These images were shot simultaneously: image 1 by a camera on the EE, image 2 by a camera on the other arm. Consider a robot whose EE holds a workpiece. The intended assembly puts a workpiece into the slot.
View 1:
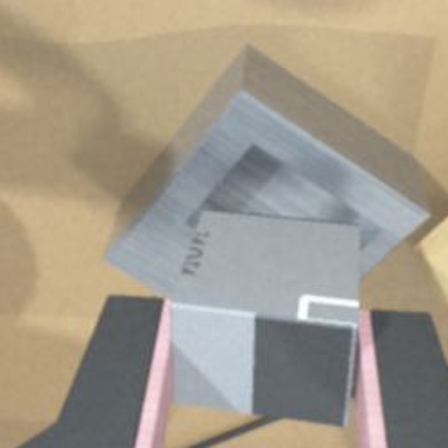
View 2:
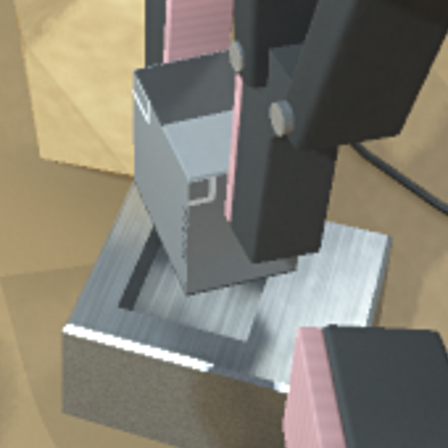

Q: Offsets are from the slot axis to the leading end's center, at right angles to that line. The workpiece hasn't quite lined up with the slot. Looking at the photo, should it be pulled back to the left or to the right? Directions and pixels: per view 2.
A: It should be pulled back to the left.
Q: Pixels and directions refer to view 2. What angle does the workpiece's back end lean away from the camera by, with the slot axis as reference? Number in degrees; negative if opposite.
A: -6
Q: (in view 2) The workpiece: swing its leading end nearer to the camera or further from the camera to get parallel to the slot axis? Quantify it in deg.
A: Nearer, 6°
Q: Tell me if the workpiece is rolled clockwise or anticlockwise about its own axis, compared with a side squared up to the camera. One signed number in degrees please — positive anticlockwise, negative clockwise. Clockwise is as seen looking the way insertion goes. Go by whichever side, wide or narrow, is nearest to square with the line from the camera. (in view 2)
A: 22
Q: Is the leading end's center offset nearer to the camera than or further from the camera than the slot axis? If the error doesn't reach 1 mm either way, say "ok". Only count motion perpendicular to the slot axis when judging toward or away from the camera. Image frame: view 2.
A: ok
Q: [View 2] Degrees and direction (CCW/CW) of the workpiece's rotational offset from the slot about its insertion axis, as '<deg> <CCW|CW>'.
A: 35 CCW
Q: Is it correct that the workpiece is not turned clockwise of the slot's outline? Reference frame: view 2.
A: Yes
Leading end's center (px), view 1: [278, 261]
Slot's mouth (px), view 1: [282, 226]
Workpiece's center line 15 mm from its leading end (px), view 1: [269, 313]
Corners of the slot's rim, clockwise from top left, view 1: [252, 143], [384, 229], [309, 300], [184, 223]
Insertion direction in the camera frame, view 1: [0.10, -0.48, 0.87]
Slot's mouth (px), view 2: [203, 265]
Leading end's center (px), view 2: [212, 226]
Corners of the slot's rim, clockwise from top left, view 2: [165, 198], [285, 227], [246, 341], [117, 307]
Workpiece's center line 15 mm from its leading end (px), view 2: [214, 166]
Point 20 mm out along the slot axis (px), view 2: [209, 179]
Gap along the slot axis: 9.6 mm
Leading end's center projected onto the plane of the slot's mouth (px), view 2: [209, 267]
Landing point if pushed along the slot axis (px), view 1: [279, 229]
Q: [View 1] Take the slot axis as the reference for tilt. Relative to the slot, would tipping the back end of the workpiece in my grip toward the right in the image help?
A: Yes
